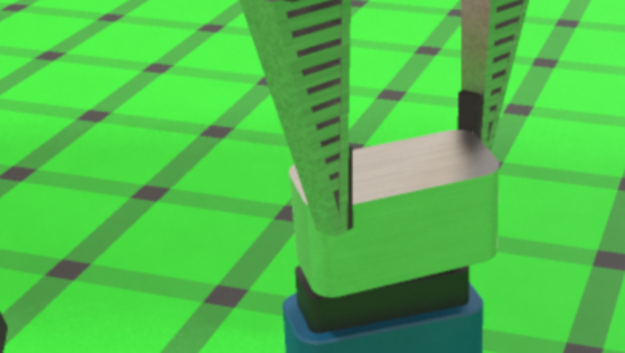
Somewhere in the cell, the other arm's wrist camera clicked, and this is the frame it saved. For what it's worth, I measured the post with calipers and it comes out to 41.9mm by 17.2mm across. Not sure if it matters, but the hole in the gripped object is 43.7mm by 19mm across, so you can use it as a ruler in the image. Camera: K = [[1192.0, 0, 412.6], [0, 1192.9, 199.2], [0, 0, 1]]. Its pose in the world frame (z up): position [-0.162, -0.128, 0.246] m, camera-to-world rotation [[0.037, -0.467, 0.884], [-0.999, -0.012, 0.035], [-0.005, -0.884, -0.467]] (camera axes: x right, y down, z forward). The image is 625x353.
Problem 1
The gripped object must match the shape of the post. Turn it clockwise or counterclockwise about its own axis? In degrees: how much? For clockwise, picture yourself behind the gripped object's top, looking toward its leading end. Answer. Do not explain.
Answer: clockwise, 1°
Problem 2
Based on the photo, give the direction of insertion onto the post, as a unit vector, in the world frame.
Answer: [0.00, 0.00, -1.00]
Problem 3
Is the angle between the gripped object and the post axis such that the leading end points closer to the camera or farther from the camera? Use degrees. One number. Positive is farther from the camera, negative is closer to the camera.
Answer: 5
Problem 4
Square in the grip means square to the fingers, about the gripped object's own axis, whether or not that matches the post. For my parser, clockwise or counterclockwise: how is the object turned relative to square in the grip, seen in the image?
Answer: clockwise
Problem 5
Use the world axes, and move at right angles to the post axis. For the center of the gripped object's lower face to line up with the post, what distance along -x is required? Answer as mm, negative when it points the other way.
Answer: -0.6
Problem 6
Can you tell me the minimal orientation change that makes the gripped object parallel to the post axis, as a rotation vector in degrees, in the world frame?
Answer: [1, 5, 0]
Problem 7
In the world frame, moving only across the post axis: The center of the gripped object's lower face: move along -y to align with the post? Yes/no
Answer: no
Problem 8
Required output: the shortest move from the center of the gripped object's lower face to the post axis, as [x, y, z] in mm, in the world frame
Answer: [0.6, 3.9, 0.0]
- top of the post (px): (382, 268)
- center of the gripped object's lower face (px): (397, 253)
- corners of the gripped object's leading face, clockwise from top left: (292, 249), (469, 210), (504, 257), (317, 302)
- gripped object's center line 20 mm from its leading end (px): (394, 185)
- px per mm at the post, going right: 4.0
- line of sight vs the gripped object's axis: 55°
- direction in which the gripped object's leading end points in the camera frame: [0.02, 0.84, 0.54]
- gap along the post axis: 4.6 mm
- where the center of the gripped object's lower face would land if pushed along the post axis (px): (397, 269)
